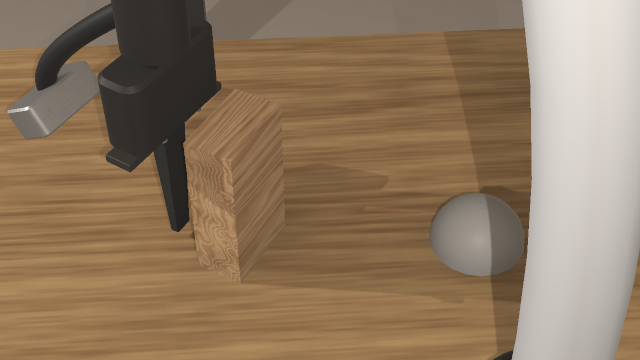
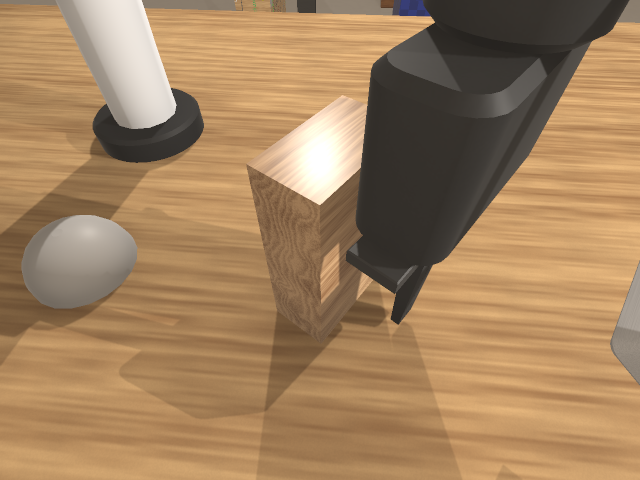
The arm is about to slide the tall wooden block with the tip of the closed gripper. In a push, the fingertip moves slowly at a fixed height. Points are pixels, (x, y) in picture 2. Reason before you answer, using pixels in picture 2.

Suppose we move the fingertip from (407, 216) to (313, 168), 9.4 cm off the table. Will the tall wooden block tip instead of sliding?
Center of mass: (330, 235)
The push is 9.4 cm up, and the edge of the base is 1.7 cm past the center of mass.
Tipping takes table friction over about 0.2, and most tables have more.
Answer: Yes.
